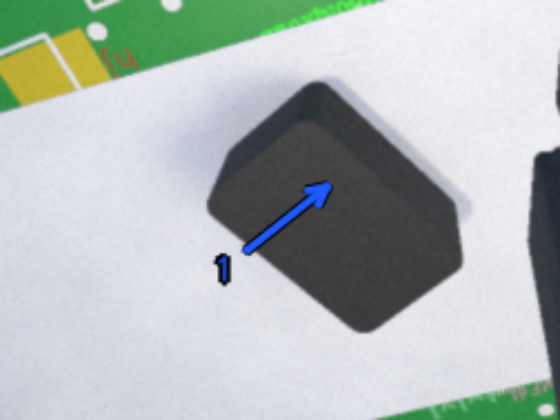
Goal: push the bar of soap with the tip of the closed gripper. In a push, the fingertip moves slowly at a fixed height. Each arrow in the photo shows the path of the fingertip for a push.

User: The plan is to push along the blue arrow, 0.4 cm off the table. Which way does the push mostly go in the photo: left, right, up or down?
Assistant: right

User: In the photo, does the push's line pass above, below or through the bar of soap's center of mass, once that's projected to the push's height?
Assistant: Above it

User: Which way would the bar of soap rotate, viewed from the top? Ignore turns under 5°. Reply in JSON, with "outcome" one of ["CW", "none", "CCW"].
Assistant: {"outcome": "CW"}
